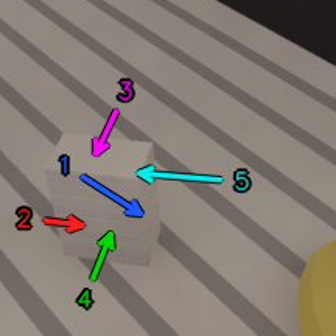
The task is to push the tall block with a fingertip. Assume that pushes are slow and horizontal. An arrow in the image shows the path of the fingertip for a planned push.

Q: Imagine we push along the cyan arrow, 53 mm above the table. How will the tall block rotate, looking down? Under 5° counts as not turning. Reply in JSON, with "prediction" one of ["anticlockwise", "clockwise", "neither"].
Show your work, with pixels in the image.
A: The push goes from [220, 179] to [139, 173].
In the image, it goes mostly left.
The center of mass is at [106, 201]. Projected to the push's height, it's at [103, 184].
The push's line passes above the center of mass.
Pushing left, above the center of mass, turns it counterclockwise.
Answer: {"prediction": "anticlockwise"}
